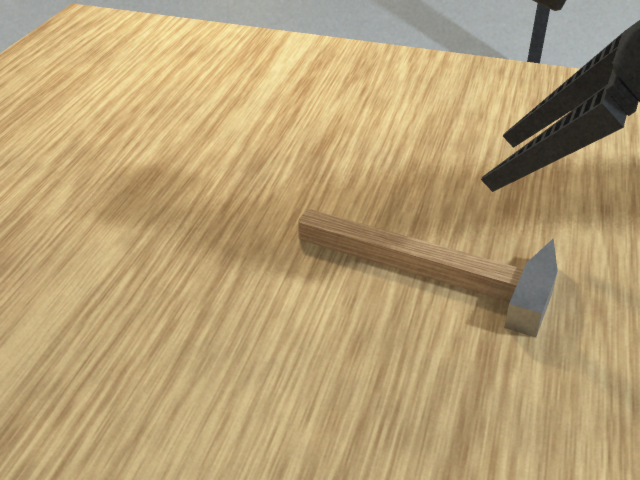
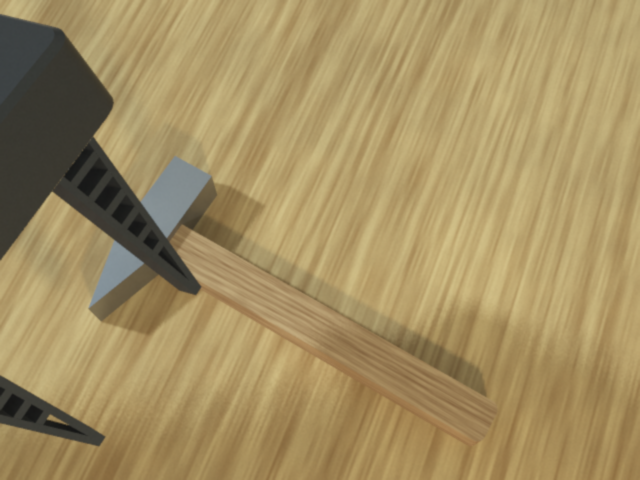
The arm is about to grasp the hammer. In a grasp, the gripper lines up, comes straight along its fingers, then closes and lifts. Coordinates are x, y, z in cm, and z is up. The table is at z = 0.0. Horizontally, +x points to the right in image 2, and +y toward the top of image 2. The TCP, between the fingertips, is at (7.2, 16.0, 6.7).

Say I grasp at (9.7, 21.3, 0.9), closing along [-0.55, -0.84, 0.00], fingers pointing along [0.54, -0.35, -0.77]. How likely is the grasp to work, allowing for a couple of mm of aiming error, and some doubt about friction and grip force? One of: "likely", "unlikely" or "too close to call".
likely
